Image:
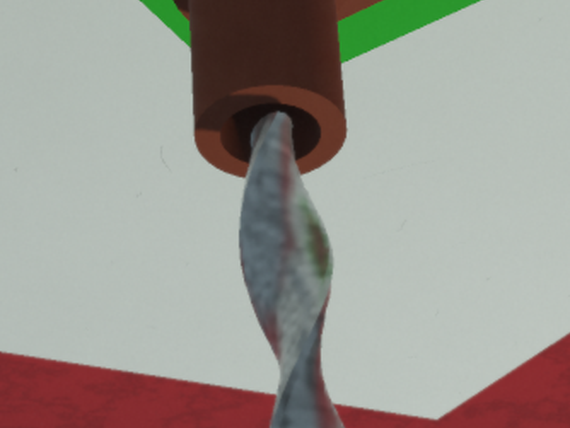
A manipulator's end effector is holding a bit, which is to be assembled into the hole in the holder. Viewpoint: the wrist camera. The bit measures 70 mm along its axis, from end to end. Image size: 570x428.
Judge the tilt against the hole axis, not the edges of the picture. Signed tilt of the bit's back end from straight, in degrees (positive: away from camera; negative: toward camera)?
+9°

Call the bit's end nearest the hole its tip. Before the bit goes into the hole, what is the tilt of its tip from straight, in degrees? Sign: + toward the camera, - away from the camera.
+9°

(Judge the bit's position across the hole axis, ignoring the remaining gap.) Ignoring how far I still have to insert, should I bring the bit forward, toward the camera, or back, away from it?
I should bring it back.

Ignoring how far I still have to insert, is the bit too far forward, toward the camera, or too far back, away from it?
It's too far forward.

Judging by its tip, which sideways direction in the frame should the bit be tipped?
Right

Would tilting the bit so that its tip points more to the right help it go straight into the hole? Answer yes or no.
yes
